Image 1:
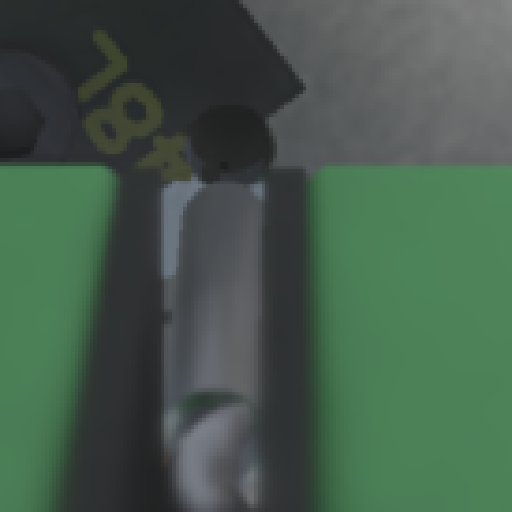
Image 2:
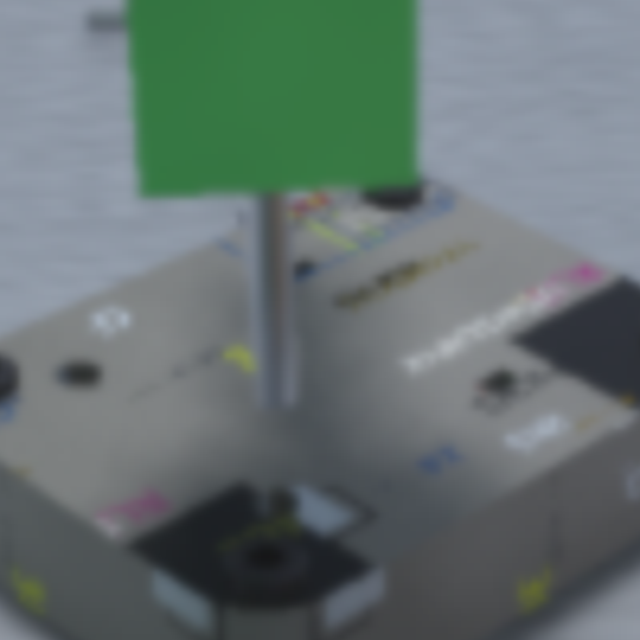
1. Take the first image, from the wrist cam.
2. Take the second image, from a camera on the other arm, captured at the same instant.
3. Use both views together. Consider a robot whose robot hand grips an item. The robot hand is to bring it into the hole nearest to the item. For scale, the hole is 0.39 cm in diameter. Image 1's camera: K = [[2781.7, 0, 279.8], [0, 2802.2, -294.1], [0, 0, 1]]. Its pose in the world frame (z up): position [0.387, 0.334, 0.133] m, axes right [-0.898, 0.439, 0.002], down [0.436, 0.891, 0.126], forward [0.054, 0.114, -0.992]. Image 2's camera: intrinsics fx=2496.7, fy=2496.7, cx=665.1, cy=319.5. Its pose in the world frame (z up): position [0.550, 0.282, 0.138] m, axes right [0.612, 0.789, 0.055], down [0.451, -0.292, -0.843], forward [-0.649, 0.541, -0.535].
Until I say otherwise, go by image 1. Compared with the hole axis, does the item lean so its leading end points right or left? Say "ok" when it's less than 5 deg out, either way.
ok
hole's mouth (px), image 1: (229, 148)
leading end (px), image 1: (225, 222)
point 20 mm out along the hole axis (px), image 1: (220, 303)
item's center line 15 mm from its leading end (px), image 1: (218, 355)
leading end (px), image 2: (275, 400)
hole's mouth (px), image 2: (278, 502)
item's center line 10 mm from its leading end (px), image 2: (271, 294)
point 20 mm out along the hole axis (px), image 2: (270, 296)
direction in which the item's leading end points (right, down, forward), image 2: [-0.05, 0.84, 0.53]
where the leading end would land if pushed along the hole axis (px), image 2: (278, 502)
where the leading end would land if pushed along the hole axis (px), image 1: (229, 150)
